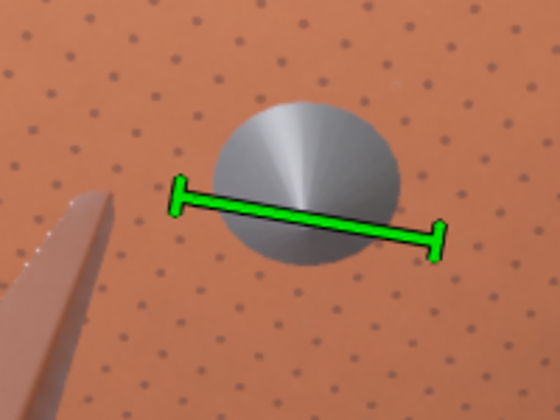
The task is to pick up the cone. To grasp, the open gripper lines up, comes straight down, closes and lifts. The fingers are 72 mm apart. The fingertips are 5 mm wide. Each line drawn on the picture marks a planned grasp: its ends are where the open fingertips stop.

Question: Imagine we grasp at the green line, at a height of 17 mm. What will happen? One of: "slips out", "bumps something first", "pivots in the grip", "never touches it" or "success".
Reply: slips out
